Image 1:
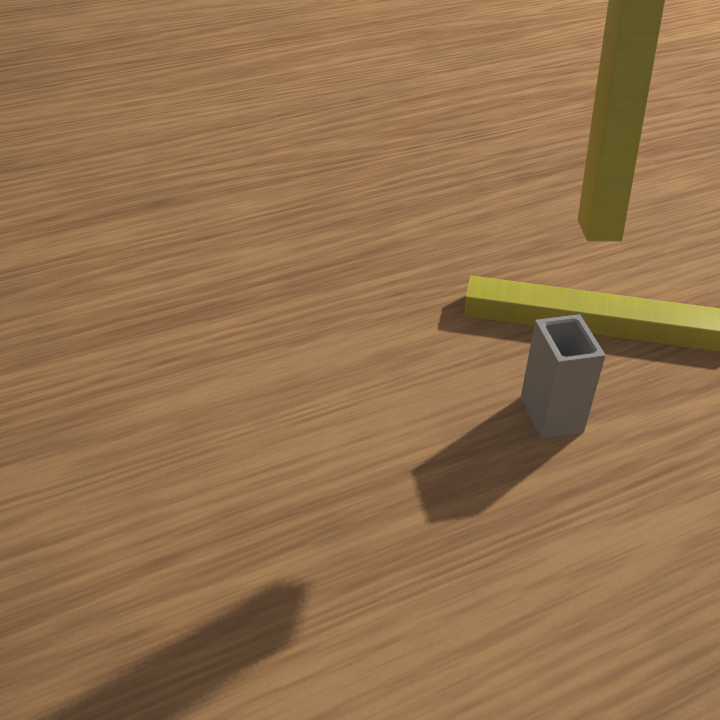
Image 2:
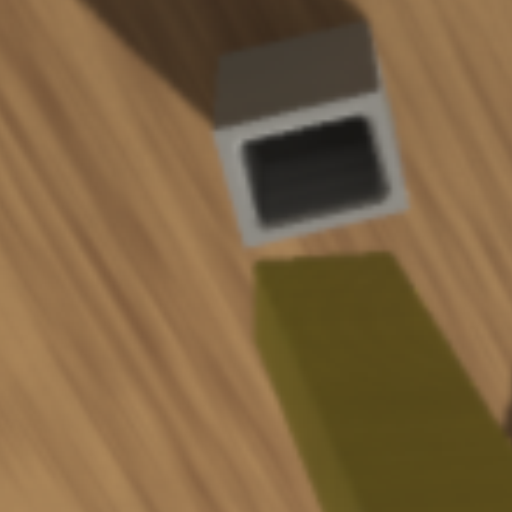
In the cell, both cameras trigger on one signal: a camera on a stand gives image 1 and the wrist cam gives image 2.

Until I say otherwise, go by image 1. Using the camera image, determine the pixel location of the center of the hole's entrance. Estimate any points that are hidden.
(569, 337)
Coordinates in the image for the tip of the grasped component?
(599, 230)
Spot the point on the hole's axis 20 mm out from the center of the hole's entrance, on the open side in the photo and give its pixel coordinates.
(583, 278)
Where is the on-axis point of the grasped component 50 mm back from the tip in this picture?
(634, 12)
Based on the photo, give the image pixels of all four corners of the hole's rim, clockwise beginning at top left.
(544, 323), (576, 319), (595, 351), (562, 355)
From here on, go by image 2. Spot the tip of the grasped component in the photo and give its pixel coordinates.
(324, 300)
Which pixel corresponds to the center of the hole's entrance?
(311, 170)
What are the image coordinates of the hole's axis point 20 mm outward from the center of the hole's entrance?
(315, 234)
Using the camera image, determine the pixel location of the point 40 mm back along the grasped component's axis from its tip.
(413, 477)
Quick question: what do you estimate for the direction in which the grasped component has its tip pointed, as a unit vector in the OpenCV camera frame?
[-0.17, -0.50, 0.85]
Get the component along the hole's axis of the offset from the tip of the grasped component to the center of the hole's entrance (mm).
34 mm
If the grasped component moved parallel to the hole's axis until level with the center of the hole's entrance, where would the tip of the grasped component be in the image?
(317, 182)
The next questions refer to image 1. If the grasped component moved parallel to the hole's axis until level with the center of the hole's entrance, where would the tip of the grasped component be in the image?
(574, 335)
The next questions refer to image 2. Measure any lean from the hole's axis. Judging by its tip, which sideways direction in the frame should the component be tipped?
Right
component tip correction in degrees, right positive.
8
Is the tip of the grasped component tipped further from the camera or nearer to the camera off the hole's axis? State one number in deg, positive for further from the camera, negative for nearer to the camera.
+1
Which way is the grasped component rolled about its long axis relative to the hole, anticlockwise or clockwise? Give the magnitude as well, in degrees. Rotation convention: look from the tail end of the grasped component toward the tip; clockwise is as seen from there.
Clockwise, 13 degrees
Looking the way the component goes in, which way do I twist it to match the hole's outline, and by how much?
Counterclockwise, 13°
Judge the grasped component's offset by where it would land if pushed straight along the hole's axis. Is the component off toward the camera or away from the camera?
away from the camera
